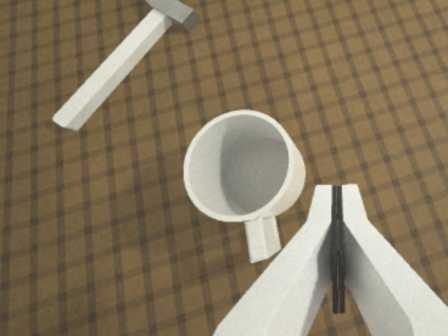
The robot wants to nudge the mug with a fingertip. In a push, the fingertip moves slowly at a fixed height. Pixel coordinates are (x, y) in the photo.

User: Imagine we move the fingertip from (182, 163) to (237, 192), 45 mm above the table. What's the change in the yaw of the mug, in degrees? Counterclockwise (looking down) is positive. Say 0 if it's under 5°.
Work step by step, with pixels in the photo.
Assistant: In the photo, it goes mostly right.
The center of mass is at (257, 177).
The push's line passes below the center of mass.
Pushing right, below the center of mass, turns it counterclockwise.
Answer: 41
